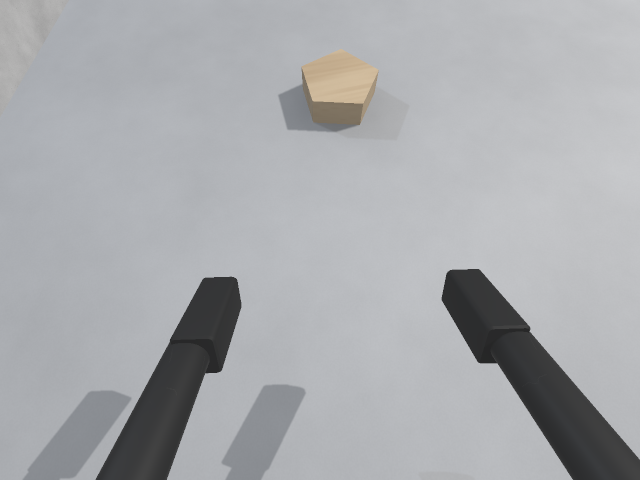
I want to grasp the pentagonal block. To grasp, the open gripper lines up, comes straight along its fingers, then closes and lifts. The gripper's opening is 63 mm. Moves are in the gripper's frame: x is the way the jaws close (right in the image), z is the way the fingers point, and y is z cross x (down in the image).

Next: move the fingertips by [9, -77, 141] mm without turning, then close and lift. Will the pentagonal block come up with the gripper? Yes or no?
No
